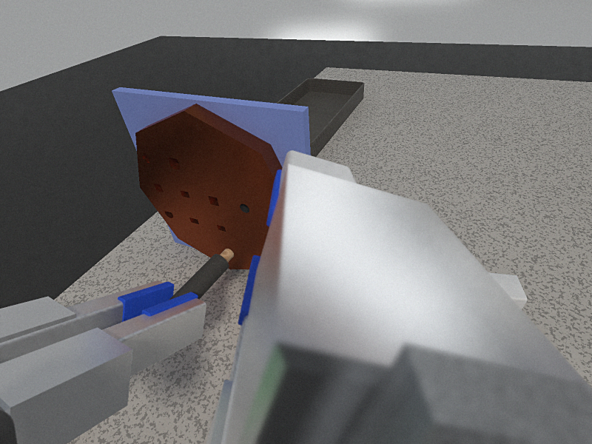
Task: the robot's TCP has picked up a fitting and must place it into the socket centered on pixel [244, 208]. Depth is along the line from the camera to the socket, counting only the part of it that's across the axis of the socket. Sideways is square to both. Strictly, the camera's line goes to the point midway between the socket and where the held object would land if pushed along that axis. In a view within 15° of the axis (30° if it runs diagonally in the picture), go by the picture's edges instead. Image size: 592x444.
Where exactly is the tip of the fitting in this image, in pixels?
[229, 252]
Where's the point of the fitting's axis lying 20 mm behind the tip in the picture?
[211, 271]
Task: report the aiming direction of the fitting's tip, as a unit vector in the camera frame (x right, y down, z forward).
[0.49, -0.58, 0.65]
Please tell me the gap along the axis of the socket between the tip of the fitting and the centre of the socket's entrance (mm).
39
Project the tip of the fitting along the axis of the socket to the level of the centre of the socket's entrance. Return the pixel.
[257, 218]
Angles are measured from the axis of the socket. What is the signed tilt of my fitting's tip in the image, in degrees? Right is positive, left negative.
4°
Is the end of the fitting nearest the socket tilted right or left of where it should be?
right
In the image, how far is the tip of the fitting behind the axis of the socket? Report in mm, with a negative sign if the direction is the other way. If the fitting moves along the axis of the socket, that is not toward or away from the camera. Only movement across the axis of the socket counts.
0
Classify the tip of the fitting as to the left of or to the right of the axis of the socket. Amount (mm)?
13 mm right
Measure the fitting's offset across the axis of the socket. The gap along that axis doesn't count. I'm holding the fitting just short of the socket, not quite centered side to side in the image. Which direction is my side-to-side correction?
Leftward.
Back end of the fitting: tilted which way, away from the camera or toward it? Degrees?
Away from the camera, 3°
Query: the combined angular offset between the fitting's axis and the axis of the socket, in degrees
5
